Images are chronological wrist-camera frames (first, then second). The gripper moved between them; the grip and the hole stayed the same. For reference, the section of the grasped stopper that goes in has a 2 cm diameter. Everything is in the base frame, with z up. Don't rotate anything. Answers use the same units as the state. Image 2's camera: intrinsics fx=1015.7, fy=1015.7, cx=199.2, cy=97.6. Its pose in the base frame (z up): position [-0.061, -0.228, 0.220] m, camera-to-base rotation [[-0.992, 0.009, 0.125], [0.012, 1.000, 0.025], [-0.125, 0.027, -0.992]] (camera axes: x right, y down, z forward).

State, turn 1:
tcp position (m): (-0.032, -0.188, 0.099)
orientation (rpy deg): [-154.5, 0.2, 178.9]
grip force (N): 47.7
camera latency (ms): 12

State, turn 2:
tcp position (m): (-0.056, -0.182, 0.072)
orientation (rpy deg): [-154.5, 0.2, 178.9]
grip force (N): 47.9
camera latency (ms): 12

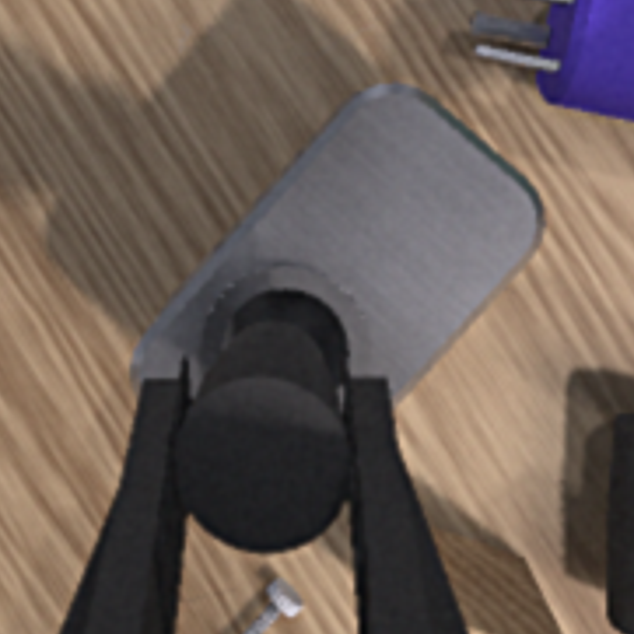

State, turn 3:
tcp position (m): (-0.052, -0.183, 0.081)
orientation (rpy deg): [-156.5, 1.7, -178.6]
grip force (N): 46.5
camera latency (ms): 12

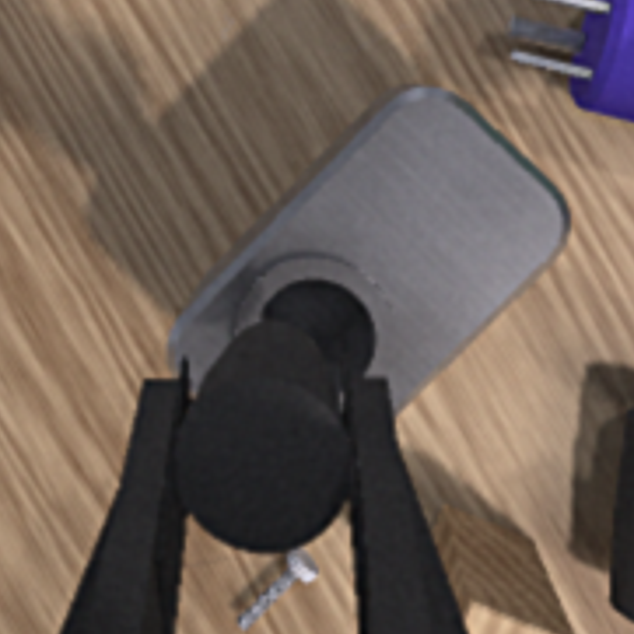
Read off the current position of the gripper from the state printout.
(-0.052, -0.183, 0.081)
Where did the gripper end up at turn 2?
(-0.056, -0.182, 0.072)
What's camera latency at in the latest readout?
12 ms
